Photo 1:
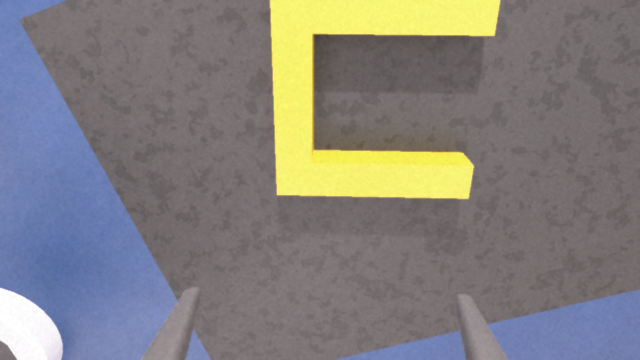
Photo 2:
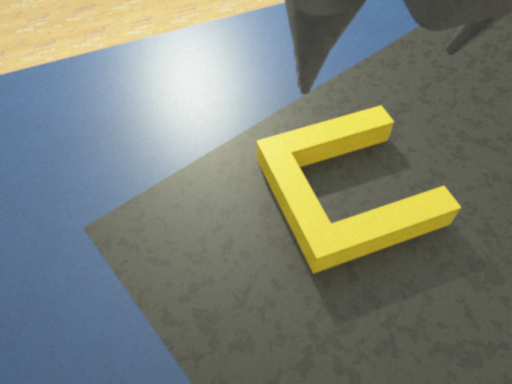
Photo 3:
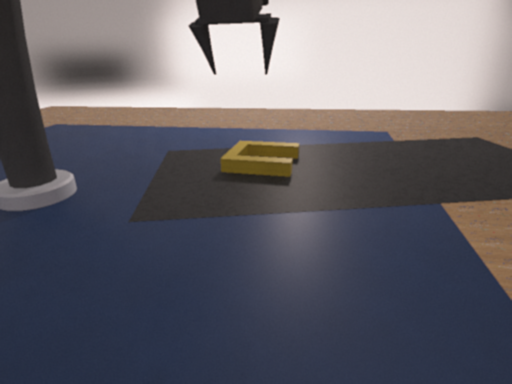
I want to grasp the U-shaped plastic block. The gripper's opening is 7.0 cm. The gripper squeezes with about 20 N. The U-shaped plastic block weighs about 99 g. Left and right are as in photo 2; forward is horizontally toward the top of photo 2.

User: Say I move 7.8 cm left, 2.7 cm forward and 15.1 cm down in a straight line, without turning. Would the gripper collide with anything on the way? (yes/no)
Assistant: yes
